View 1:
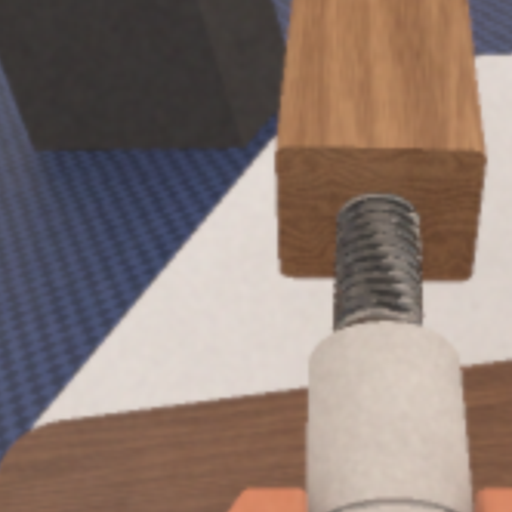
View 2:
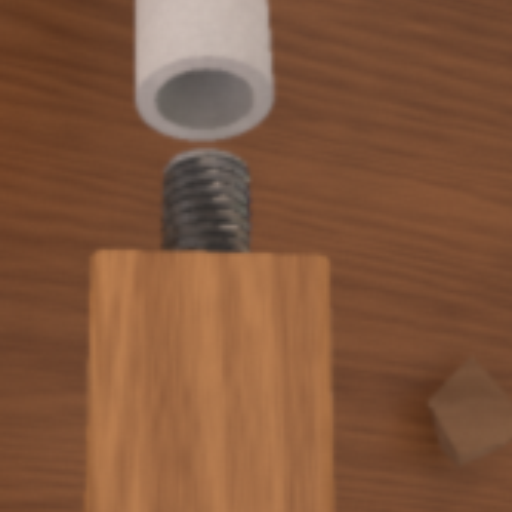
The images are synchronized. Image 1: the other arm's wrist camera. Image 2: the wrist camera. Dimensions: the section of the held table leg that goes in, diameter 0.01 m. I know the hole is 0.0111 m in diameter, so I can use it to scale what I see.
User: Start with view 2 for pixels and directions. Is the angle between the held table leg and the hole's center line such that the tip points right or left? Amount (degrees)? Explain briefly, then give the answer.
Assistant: Tip at (206, 172)
30 mm back along its center line: (205, 420)
If it were straight, that would be at (214, 419)
The difference has a component of 9.5 px left
At about 9.83 px/mm, that's 9.5 / 9.83 = 1.0 mm
Its rear end leans asin(1.0 / 30) = 2° that way, so its tip points right
Answer: 2° right
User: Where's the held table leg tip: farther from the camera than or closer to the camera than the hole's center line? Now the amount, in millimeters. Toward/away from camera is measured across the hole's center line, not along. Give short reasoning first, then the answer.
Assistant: View 2: tip at (206, 172), hole at (204, 100)
View 1: tip at (378, 341), hole at (383, 365)
Let g be the gap along the axis, d the offset away from view 2's camera, and s the offset to the right in view 2
s ≈ -0.1 mm
In view 2 it looks 7.9 mm out along the axis: 0.8 g + 0.6 d = 7.9
In view 1 it looks 2.6 mm out along the axis: 0.84 g - 0.54 d + 0.07 s = 2.6
Solving: g = 6.2 mm, d = 4.9 mm
Answer: 4.9 mm farther
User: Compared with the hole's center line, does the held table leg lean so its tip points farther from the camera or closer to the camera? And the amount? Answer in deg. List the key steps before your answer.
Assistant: If it were straight, the held table leg would be seen about 56° from end-on
It's seen about 57° from end-on
Its rear end leans 57 - 56 = 1° farther from the camera, so its tip points closer to the camera
Answer: 1° closer
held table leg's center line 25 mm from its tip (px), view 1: (377, 167)
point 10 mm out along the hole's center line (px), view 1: (380, 284)
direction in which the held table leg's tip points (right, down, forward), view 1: [-0.03, 0.66, -0.75]
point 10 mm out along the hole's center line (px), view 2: (207, 175)
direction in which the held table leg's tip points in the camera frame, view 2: [0.02, -0.90, 0.43]
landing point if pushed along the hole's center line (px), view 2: (204, 126)
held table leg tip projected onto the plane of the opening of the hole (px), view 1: (380, 392)
